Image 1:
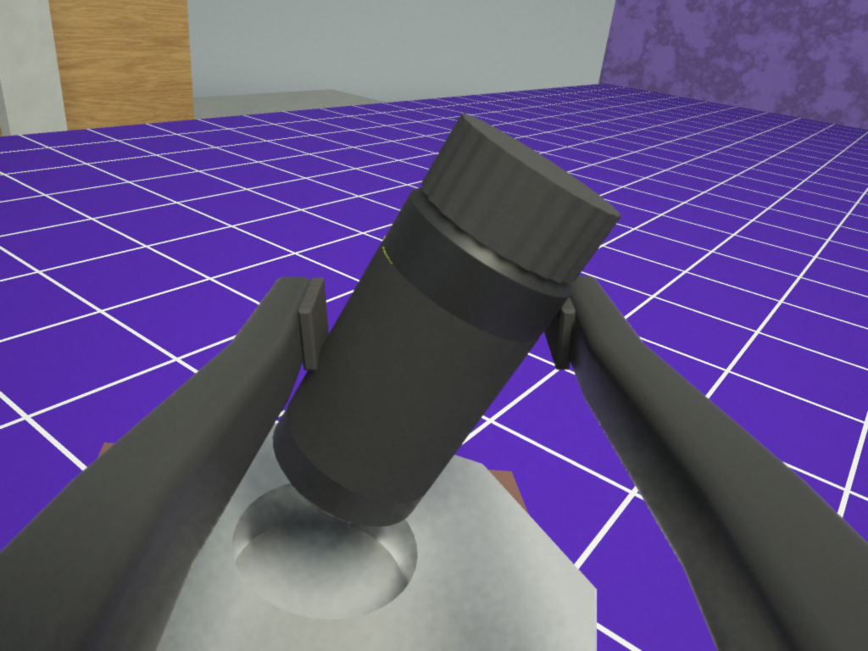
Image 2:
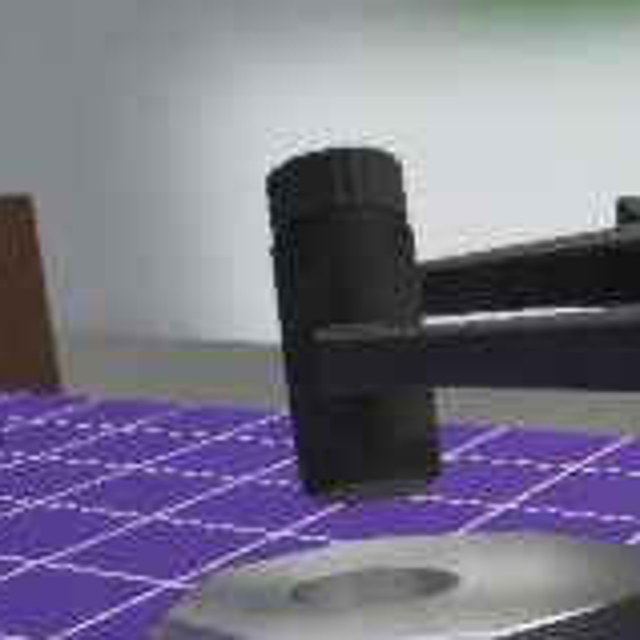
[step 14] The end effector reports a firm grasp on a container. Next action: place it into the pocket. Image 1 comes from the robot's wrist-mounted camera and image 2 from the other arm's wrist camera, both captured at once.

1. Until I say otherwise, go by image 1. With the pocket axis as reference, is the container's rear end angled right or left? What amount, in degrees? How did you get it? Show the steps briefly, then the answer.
Leading end at (343, 470)
50 mm back along its center line: (485, 251)
If it were straight, that would be at (392, 218)
The difference has a component of 97.7 px right
At about 6.3 px/mm, that's 97.7 / 6.3 = 15.5 mm
Its rear end leans asin(15.5 / 50) = 18° that way, so its leading end points left
So: 18 deg right

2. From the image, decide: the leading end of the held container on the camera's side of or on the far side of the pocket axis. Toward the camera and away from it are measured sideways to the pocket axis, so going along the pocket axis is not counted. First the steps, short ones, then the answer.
Image 1: leading end at (343, 470), pocket at (327, 541)
Image 2: leading end at (373, 492), pocket at (374, 586)
Let g be the gap along the axis, d the offset away from image 1's camera, and s the offset to the right in image 1
s ≈ 0.3 mm
In image 1 it looks 13.0 mm out along the axis: 0.71 g + 0.71 d = 13.0
In image 2 it looks 1.5 mm across the axis (right is positive): -1.0 d - 0.06 s = 1.5
Solving: g = 19.8 mm, d = -1.5 mm
So: camera's side

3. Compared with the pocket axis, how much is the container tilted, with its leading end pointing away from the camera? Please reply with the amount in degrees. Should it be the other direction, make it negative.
-1

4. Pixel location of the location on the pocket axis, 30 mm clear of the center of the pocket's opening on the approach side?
(351, 421)

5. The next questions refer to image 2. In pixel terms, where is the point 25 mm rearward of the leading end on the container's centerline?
(358, 373)

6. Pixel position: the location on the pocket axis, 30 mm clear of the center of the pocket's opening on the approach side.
(361, 444)

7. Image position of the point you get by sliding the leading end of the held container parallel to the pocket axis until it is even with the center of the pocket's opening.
(381, 585)

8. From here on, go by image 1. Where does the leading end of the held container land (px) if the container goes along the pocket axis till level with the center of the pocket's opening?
(327, 547)
